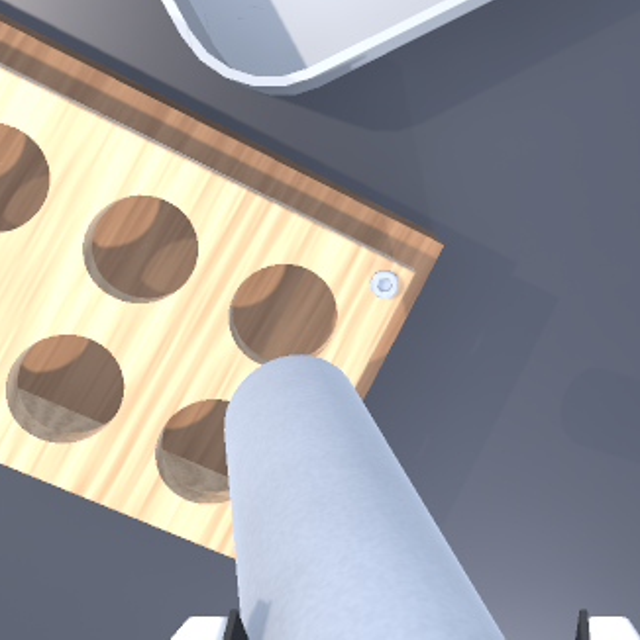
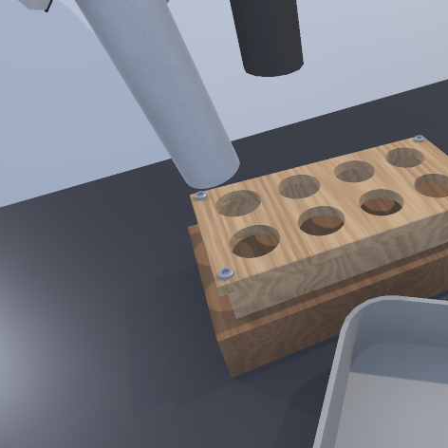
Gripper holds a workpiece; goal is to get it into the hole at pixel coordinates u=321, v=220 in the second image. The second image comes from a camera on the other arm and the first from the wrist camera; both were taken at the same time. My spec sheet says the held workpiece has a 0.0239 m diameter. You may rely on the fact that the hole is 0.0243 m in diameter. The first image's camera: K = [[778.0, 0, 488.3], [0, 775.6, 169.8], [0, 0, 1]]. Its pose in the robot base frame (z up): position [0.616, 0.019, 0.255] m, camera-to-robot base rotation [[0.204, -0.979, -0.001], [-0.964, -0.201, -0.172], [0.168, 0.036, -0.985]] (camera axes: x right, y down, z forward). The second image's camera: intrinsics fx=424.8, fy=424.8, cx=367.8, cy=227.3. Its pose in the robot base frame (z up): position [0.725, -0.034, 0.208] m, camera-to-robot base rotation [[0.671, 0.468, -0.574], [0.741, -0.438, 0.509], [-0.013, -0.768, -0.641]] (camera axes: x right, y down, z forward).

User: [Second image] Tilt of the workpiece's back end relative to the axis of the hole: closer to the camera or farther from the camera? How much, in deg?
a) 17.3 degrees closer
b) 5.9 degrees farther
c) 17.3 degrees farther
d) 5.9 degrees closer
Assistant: d
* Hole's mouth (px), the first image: (141, 249)
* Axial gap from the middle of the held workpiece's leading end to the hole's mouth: 39.2 mm
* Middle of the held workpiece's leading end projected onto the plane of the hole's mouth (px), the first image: (306, 359)
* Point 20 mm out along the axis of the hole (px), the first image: (113, 263)
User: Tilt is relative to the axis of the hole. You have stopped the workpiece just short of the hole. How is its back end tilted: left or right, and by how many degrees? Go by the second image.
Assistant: Left, 9.1°
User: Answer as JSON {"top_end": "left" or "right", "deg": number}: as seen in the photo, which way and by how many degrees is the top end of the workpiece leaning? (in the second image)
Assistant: {"top_end": "left", "deg": 9.1}
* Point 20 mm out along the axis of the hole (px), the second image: (317, 187)
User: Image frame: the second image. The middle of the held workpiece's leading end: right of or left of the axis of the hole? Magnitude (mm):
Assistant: Left, 44.5 mm
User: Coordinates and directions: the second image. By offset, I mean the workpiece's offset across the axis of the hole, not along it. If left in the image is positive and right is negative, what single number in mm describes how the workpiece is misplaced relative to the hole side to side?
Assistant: +44.5 mm
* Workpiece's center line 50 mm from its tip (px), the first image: (341, 564)
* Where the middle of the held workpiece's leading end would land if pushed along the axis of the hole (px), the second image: (232, 238)
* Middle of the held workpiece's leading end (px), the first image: (293, 419)
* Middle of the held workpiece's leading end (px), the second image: (212, 169)
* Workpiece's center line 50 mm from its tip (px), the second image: (152, 58)
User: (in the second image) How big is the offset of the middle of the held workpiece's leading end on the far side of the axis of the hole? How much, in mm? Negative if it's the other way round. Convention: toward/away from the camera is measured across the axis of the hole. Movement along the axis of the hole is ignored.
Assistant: -1.1
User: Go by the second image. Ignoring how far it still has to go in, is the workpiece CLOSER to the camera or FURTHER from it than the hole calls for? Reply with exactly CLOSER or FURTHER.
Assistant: CLOSER
